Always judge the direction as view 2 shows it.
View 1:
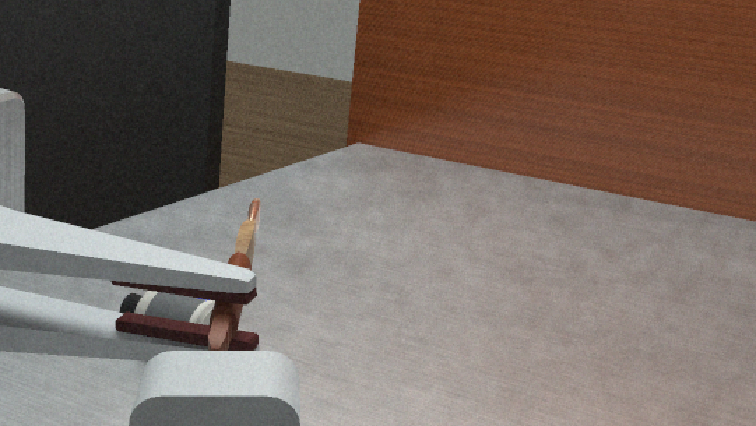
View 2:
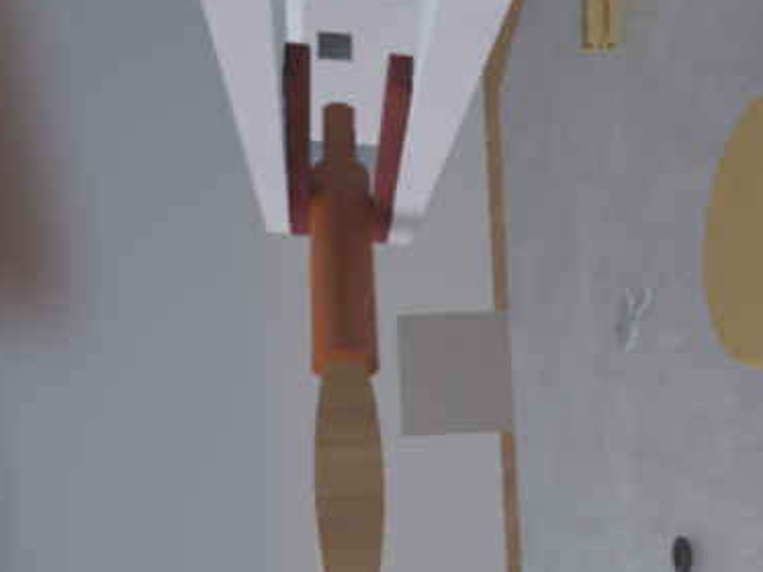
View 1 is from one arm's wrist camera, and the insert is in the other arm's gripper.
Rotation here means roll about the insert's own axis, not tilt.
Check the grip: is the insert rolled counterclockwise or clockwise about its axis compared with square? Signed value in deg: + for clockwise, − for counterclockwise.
-2.3
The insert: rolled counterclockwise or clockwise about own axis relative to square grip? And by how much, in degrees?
Counterclockwise, 2.3°
